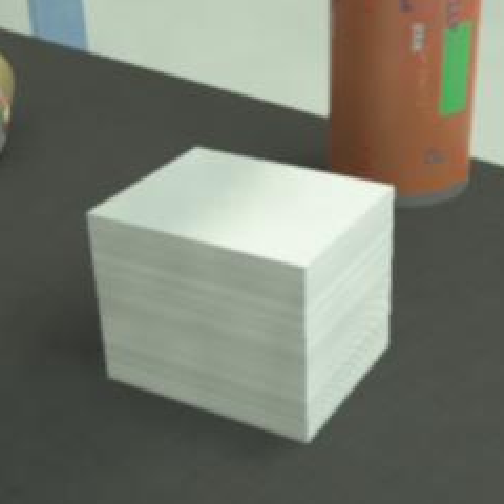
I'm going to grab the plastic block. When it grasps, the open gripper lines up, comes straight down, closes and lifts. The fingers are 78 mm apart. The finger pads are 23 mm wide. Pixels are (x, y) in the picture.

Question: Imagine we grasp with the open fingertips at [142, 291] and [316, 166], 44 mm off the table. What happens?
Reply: It's held firmly, and lifts cleanly.
